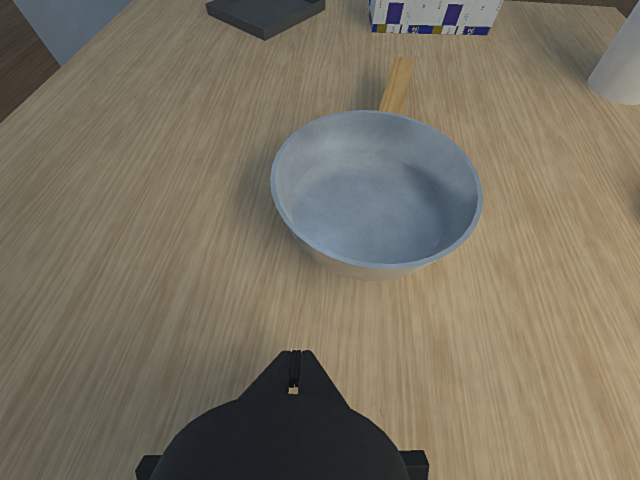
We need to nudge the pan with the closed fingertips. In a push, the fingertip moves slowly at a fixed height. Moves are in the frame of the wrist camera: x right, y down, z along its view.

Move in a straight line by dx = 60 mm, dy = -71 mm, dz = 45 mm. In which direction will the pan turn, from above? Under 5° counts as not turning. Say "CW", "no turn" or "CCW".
CCW
